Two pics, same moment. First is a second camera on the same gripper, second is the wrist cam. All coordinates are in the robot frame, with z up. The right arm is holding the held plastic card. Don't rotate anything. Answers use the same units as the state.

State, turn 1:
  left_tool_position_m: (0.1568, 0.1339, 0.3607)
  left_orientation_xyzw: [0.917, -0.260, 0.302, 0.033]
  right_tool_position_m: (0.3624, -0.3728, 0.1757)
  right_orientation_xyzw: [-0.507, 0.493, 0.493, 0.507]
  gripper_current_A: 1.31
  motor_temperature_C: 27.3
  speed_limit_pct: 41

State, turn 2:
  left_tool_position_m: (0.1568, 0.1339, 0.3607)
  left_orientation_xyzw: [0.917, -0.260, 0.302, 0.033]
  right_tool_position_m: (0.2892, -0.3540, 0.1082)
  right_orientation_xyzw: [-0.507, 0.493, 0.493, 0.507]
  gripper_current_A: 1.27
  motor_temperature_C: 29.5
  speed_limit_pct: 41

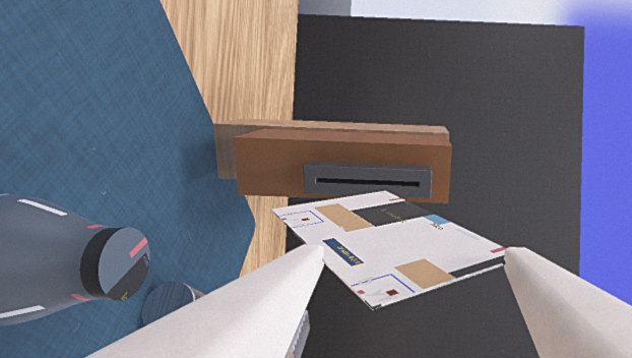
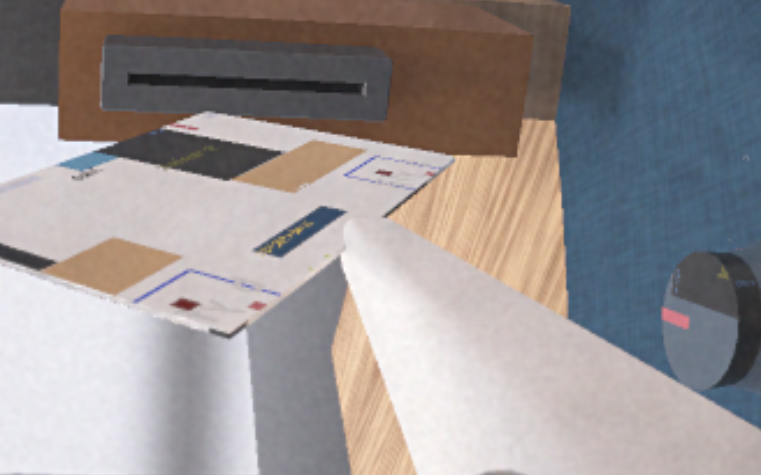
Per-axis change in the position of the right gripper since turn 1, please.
(-0.0732, 0.0188, -0.0675)
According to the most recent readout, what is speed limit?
41%
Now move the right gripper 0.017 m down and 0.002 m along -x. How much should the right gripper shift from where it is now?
(-0.0020, 0.0000, -0.0170)
